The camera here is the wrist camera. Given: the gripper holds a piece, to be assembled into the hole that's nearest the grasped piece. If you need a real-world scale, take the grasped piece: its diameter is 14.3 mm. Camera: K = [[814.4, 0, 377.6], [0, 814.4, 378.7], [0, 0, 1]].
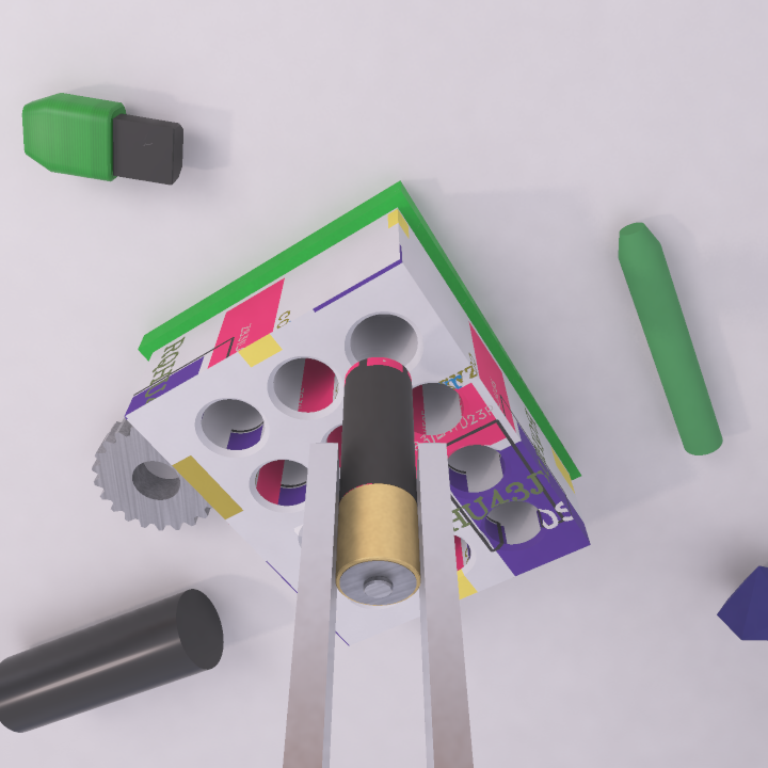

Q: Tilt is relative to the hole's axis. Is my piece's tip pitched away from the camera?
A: No.
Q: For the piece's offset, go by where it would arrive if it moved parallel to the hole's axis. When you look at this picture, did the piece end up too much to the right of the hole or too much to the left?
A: left
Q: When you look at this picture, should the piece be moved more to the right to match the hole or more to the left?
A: right
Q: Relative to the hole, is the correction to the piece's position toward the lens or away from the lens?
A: Toward the lens
